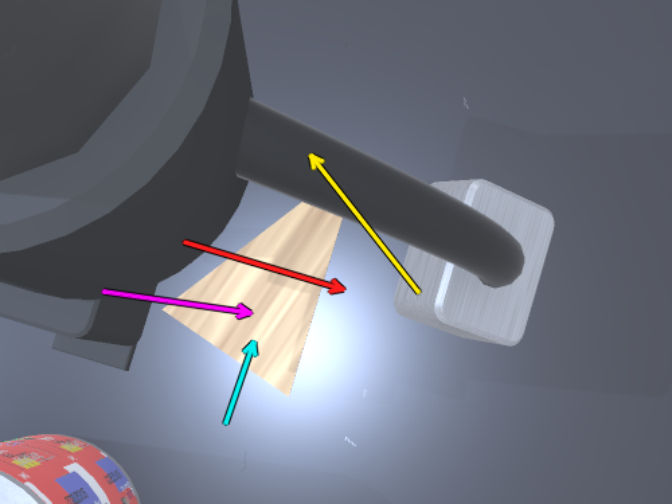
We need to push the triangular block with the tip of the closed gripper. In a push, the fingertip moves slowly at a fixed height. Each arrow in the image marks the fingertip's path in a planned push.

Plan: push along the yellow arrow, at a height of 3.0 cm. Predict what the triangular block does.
It slides, and turns counterclockwise by about 25° (seen from above).

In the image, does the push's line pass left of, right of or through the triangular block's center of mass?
Right of it

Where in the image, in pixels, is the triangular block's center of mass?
[272, 292]

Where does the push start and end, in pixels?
From [418, 291] to [311, 156]
